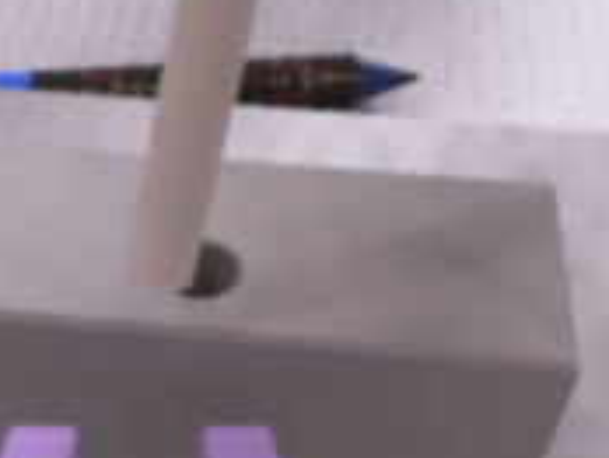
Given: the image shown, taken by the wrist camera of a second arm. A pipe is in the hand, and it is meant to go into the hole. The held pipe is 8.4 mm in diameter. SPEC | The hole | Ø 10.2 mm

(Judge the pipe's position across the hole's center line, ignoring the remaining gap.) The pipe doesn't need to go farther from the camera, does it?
Yes, it does.
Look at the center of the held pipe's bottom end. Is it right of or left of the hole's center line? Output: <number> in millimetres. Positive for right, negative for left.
-5.2
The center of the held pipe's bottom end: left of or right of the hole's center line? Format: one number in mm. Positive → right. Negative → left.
-5.2
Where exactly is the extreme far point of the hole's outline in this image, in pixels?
(199, 240)
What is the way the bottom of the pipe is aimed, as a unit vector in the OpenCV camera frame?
[-0.19, 0.83, 0.52]
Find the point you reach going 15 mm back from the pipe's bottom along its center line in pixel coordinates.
(183, 156)
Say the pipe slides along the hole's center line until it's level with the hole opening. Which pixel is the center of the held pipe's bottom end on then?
(158, 313)
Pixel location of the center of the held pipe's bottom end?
(158, 274)
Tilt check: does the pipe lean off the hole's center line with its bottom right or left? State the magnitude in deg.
left, 12°
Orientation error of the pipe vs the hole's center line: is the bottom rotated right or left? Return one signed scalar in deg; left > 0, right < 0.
12
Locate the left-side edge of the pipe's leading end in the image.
(123, 267)
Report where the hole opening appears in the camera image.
(199, 268)
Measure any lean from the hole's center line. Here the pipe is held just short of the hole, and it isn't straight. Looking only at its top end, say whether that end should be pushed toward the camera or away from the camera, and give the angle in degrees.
Toward the camera, 18°
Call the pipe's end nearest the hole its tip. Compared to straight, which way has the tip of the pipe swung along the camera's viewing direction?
Toward the camera
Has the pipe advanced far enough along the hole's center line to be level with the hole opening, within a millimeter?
no
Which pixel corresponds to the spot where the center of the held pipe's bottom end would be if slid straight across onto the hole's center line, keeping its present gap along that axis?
(200, 228)
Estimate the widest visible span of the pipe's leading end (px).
70 px
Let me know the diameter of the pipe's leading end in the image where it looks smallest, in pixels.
31 px
